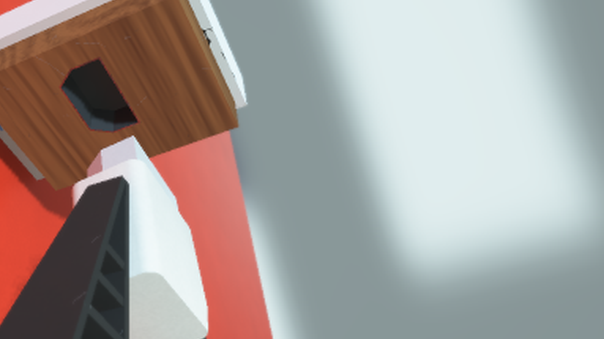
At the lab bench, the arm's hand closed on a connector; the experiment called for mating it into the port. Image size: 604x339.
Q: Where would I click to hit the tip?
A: [129, 179]
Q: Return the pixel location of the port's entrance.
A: [97, 100]
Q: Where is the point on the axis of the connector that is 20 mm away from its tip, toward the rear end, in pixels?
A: [138, 242]
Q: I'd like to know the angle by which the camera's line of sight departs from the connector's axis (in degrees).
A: 44.0
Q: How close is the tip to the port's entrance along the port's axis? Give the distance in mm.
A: 38.5 mm
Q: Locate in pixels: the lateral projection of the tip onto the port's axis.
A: [87, 194]
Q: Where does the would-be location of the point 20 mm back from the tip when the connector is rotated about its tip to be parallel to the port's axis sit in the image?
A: [127, 243]
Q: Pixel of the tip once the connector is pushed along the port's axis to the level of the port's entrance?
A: [134, 85]
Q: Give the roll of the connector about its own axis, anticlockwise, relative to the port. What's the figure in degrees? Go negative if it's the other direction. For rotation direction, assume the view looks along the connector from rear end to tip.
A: 0.0
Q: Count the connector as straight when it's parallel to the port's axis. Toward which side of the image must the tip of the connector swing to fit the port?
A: Right
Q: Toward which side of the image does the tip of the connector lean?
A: Left
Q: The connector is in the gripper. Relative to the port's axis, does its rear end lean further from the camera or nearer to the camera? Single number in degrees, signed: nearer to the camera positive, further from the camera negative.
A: +1.2
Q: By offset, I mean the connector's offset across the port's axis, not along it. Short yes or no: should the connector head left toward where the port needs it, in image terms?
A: Yes
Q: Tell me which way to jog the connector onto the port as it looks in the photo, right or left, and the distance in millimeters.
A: Left, 10.1 millimeters
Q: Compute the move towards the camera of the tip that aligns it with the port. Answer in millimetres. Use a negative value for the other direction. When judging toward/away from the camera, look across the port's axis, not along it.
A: -6.5
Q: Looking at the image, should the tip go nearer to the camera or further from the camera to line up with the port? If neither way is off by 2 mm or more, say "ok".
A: Further
